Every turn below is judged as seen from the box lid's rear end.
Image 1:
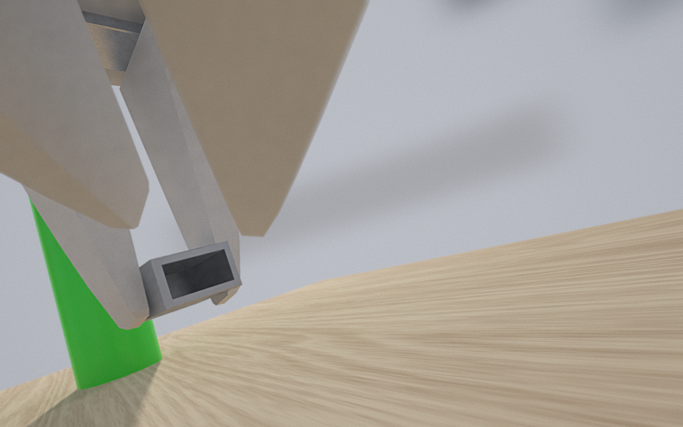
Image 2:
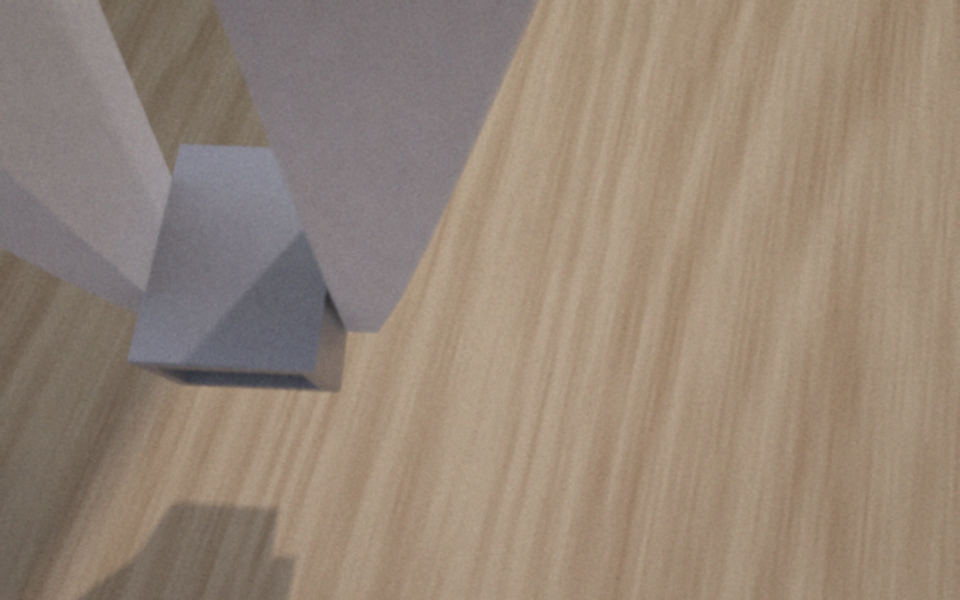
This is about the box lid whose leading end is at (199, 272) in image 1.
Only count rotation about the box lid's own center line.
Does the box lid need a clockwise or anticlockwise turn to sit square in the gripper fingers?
anticlockwise
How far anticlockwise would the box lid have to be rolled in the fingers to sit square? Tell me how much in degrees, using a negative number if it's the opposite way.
+4
